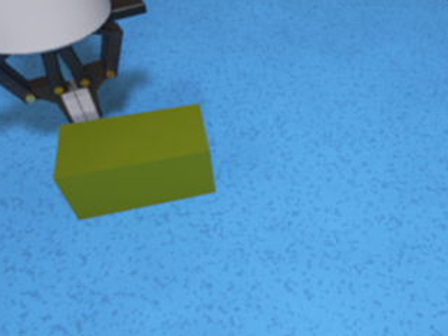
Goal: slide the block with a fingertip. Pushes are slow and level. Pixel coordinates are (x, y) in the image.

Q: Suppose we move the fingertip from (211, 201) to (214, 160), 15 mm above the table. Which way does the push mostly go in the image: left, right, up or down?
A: up

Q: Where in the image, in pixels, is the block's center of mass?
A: (140, 160)

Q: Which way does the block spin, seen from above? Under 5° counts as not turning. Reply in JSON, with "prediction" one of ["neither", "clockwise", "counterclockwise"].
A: {"prediction": "counterclockwise"}
